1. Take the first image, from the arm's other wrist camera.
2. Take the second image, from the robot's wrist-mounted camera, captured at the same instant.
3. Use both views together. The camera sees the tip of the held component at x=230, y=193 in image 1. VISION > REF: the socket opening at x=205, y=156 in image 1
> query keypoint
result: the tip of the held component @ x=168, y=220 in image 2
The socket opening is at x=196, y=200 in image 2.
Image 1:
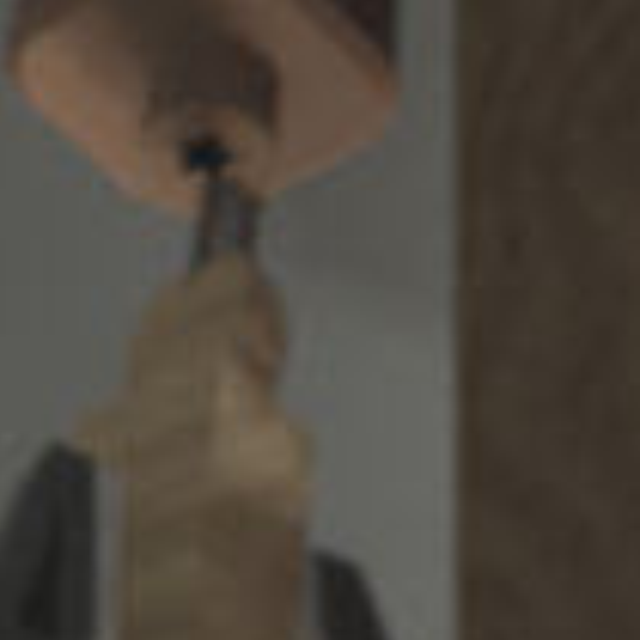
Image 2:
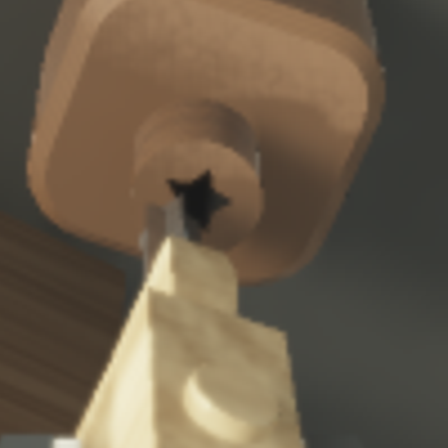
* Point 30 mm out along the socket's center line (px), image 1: x=167, y=471
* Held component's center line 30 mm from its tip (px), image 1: x=183, y=507
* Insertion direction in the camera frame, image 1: [0.09, -0.74, 0.67]
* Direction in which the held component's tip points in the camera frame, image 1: [0.11, -0.71, 0.69]
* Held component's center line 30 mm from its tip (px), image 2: x=183, y=439
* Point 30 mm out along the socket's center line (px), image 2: x=200, y=405
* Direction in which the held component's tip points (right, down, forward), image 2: [-0.04, -0.48, 0.88]
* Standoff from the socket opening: 2.9 mm
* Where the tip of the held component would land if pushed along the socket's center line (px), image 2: x=168, y=203
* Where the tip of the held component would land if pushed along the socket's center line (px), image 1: x=233, y=166
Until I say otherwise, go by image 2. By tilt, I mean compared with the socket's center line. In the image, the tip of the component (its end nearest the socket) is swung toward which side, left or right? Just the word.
left
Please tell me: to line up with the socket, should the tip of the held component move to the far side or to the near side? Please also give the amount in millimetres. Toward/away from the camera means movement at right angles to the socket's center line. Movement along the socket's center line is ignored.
Near side, 0.3 mm
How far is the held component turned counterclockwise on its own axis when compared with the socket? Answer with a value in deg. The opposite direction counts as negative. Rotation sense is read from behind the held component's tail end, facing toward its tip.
-2
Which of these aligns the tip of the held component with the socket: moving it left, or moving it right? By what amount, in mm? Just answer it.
Right, 2.3 mm
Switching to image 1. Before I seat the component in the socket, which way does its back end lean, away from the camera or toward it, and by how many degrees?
Toward the camera, by 2 degrees.
